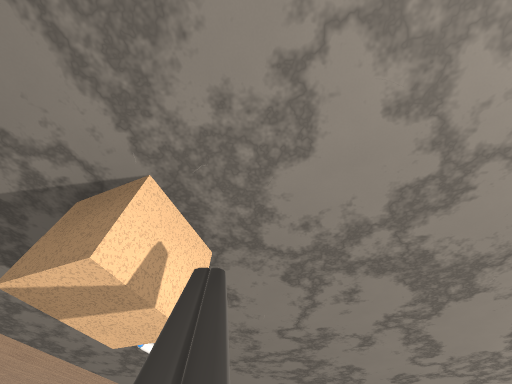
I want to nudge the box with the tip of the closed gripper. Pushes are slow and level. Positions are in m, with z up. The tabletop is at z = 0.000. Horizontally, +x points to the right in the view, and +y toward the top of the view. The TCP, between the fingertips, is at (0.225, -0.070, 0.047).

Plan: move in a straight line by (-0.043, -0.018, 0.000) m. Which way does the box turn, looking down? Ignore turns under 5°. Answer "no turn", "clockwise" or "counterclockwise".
no turn

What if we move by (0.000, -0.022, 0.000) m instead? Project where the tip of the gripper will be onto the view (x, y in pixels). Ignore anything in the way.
(216, 298)

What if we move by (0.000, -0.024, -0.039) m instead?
(226, 241)

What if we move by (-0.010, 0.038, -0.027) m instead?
(190, 168)

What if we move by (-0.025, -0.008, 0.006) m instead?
(155, 292)

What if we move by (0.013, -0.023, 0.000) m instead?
(240, 299)
